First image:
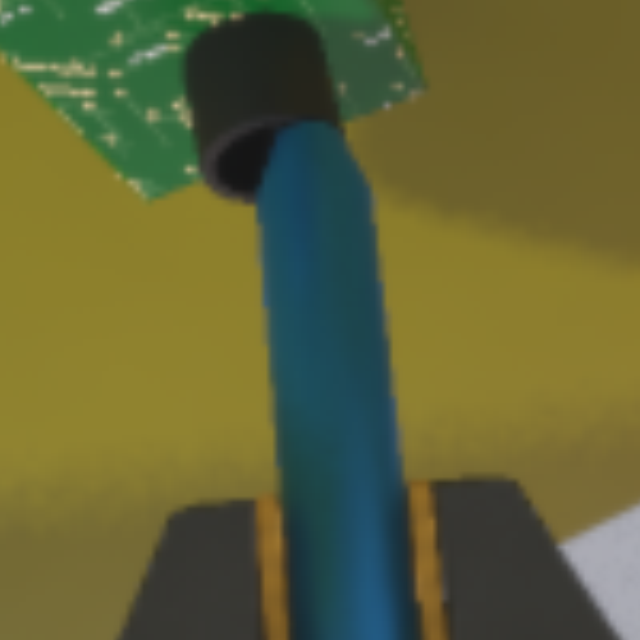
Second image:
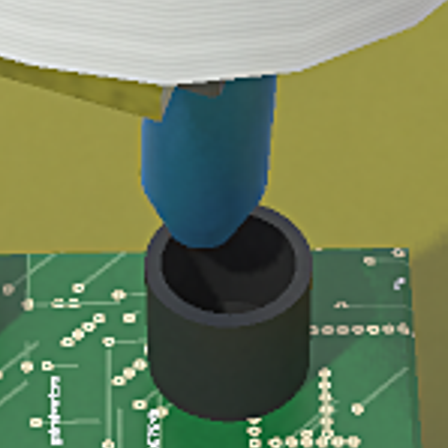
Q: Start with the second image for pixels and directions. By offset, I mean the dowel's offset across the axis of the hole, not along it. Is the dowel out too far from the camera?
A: Yes

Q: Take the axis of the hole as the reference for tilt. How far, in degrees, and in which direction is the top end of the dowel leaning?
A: 2.7° to the right

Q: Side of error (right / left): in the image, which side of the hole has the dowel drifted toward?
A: Left

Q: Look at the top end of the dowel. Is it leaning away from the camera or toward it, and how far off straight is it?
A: Toward the camera, 7.5 degrees

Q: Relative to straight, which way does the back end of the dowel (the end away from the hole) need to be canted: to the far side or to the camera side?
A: Far side

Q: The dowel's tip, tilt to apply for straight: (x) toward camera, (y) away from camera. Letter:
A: x
